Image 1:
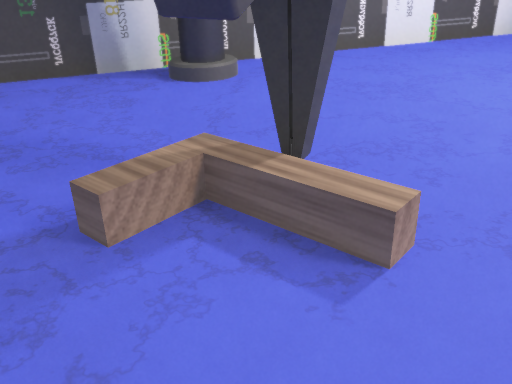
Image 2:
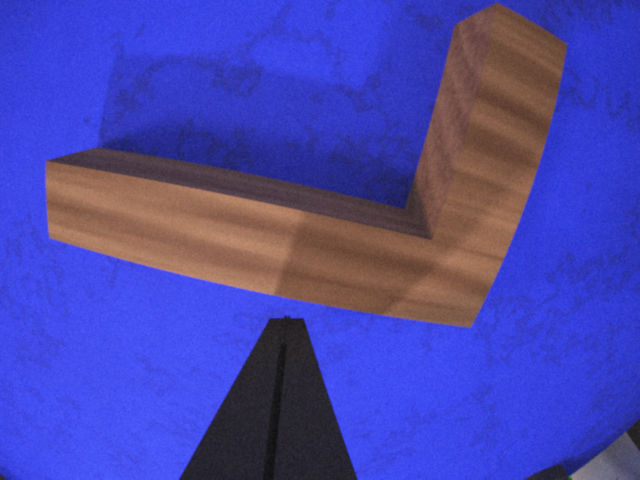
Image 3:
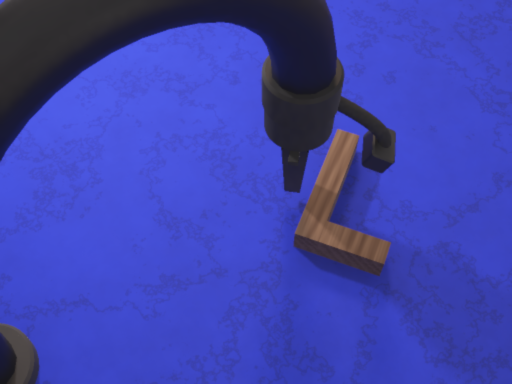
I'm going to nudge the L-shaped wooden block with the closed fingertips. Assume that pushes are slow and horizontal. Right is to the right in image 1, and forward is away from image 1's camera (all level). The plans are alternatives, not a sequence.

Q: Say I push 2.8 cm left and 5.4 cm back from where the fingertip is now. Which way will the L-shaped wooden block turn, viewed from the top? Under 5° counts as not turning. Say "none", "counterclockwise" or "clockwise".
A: clockwise

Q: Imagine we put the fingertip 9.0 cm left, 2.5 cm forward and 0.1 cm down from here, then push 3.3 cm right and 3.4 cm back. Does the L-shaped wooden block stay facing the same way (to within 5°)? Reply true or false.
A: true

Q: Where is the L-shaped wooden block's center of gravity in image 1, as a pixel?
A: (236, 189)

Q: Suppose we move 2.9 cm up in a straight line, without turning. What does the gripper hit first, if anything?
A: Nothing

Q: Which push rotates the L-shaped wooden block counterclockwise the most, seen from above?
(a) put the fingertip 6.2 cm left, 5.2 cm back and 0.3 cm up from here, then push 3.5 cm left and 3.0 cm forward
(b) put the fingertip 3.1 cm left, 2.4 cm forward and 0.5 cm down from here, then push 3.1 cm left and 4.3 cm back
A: (b)

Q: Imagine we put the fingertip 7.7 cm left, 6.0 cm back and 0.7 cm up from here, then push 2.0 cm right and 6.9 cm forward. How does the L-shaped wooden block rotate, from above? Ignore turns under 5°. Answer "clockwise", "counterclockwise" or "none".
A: clockwise

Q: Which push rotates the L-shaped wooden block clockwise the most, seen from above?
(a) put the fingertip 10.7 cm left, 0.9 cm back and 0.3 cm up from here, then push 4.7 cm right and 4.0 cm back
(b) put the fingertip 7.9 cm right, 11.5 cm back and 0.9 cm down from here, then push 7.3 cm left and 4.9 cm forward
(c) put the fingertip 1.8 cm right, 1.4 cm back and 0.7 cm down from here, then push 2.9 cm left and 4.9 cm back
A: (c)

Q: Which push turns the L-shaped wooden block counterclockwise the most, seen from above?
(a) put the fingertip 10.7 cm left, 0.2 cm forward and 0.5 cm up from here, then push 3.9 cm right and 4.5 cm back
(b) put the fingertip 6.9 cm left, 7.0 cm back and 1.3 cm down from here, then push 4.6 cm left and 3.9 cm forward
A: (a)
